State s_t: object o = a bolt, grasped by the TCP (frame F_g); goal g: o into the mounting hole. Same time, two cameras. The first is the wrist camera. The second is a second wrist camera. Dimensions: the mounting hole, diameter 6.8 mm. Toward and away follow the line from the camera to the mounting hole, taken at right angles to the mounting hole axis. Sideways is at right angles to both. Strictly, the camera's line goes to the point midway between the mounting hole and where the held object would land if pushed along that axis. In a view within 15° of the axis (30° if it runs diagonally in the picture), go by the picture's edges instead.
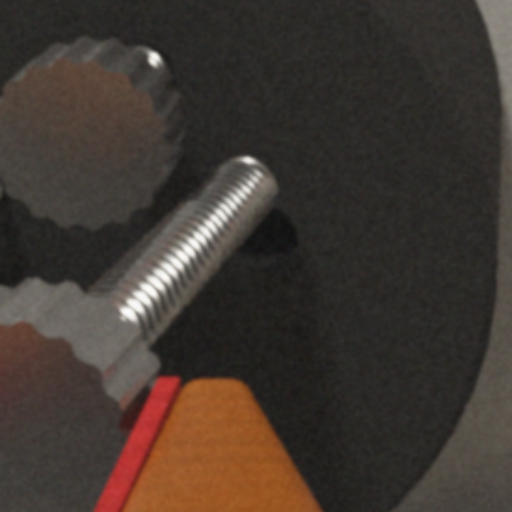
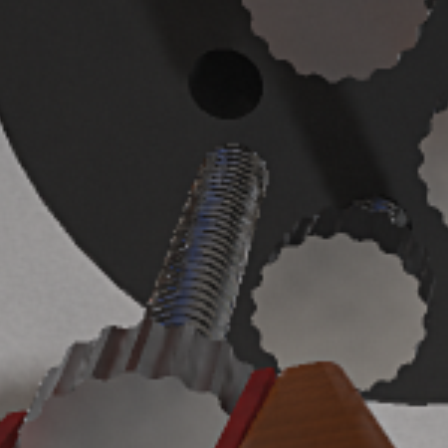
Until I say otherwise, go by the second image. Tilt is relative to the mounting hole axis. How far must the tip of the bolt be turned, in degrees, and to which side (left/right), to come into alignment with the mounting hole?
8 degrees, right

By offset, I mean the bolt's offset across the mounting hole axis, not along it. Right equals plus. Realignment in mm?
-1 mm

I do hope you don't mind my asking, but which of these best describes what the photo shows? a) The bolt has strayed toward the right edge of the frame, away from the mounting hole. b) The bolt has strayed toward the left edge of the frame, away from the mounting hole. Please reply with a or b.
a

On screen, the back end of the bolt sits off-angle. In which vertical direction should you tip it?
Up

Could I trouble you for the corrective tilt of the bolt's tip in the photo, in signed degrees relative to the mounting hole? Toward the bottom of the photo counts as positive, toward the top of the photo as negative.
+3°

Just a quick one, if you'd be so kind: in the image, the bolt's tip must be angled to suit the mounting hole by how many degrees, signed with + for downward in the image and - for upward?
+3°

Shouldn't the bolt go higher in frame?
Yes
